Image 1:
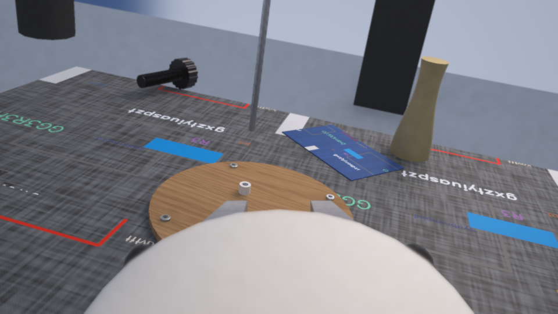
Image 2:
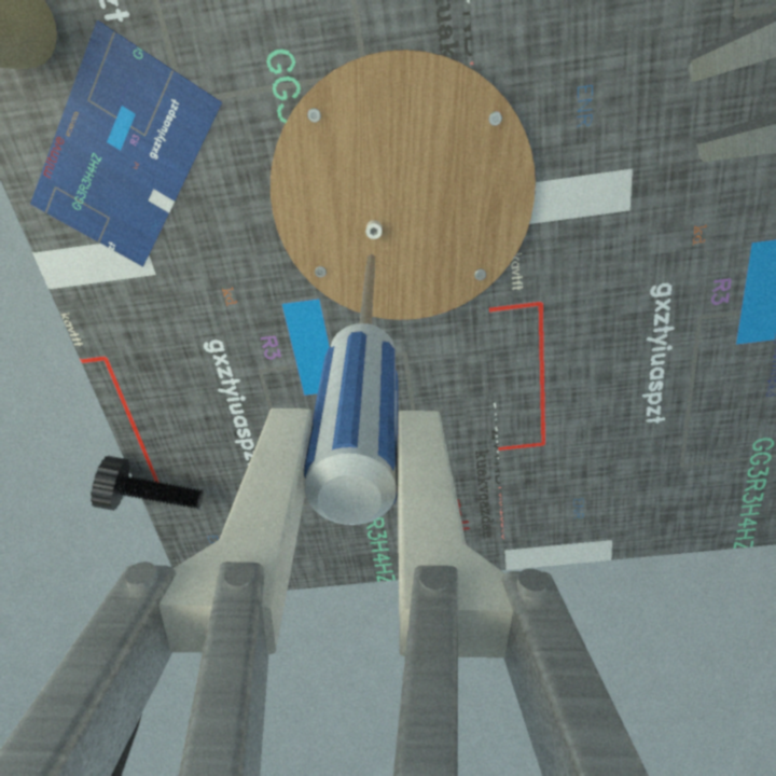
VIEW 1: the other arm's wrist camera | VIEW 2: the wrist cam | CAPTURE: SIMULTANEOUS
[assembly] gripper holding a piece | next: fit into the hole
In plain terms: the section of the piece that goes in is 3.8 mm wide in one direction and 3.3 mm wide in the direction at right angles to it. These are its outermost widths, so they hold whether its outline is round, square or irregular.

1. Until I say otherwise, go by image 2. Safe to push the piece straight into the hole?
Yes. It's lined up and straight, so slide it straight in.
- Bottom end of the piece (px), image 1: (251, 130)
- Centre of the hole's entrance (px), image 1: (245, 184)
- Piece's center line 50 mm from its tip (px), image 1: (261, 42)
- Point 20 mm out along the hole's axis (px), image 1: (248, 154)
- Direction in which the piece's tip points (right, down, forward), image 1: [-0.13, 0.89, 0.43]
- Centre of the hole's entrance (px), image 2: (373, 231)
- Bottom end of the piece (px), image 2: (371, 258)
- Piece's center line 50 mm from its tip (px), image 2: (366, 309)
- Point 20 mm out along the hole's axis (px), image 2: (372, 245)
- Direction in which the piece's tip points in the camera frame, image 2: [0.01, -0.51, 0.86]
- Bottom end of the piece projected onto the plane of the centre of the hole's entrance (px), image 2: (373, 231)
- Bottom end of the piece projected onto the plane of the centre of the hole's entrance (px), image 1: (245, 184)
